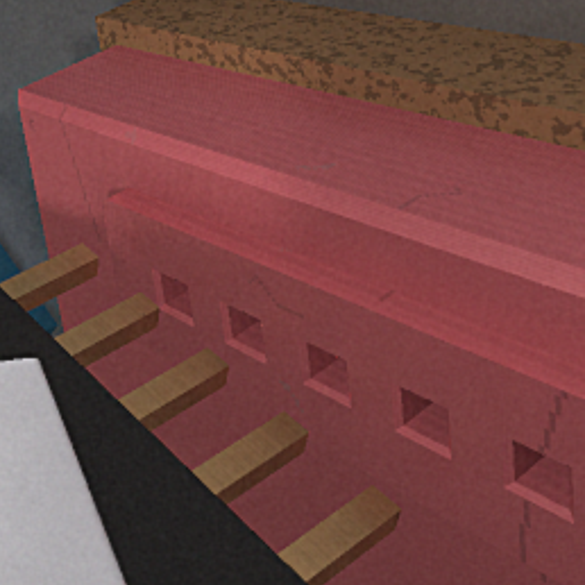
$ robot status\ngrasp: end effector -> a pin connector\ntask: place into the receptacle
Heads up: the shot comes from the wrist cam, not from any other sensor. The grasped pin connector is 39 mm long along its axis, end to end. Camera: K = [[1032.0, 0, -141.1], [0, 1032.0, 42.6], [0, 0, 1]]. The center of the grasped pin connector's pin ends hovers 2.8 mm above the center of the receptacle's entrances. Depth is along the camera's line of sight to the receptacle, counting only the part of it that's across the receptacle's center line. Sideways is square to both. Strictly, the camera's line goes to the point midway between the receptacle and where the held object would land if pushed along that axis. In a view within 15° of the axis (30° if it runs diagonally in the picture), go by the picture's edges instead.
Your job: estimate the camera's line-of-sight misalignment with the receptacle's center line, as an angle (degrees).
53

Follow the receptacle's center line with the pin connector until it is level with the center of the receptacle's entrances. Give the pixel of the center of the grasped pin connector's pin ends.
(239, 351)

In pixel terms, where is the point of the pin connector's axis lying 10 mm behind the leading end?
(128, 418)

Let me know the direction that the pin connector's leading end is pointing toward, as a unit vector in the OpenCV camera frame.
[0.86, -0.30, 0.42]

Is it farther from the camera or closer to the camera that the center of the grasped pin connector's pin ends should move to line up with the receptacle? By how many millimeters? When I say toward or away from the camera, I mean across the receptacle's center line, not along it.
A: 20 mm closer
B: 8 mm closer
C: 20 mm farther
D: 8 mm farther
B

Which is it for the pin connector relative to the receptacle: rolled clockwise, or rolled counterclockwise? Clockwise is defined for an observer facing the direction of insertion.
clockwise

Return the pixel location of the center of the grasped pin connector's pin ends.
(216, 366)

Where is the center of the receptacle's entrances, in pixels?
(323, 372)

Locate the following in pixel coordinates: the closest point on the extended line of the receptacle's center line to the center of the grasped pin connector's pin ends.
(300, 389)
